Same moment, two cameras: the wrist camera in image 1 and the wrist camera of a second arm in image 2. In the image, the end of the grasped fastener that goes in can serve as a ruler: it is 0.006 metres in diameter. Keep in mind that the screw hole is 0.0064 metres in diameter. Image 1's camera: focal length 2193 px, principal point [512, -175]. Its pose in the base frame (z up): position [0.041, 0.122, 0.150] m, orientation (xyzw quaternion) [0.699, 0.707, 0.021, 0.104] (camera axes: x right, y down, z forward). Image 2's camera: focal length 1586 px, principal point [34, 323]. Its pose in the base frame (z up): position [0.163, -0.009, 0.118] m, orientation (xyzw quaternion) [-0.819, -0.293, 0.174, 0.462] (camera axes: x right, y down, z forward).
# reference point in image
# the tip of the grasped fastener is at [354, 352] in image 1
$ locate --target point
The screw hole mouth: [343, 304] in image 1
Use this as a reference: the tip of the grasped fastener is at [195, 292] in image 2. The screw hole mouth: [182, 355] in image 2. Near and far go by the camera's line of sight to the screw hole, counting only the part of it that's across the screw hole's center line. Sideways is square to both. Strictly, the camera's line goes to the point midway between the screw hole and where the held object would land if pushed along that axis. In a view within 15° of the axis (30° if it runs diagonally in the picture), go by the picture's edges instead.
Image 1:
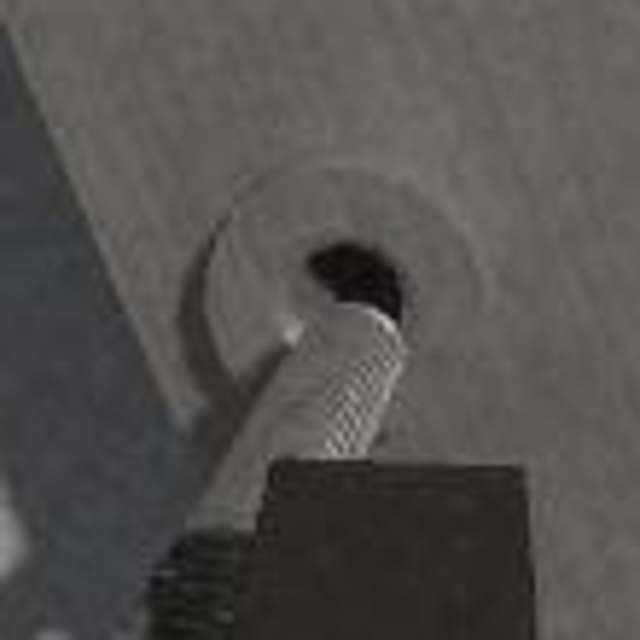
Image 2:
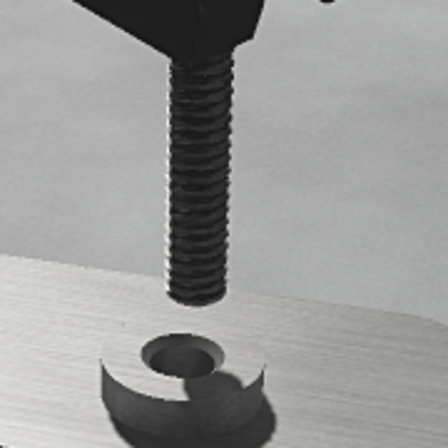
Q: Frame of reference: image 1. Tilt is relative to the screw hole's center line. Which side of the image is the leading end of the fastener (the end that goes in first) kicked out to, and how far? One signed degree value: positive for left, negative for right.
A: -1.9°

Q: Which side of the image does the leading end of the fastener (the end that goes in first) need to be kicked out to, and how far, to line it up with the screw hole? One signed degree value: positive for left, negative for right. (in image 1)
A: 1.9°

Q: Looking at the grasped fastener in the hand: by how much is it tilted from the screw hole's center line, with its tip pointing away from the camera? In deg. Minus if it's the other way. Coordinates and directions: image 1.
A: -1.0

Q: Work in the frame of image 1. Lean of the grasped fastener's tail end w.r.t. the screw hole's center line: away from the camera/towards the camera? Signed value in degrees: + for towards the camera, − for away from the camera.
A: -1.0
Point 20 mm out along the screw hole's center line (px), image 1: [261, 470]
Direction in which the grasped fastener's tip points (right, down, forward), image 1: [0.15, -0.18, 0.97]
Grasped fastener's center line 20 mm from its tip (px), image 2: [199, 100]
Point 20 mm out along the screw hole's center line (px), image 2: [190, 168]
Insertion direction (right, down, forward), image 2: [0.01, 0.86, 0.51]
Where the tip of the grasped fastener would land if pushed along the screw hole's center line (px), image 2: [193, 347]
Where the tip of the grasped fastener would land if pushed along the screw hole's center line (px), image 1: [375, 306]
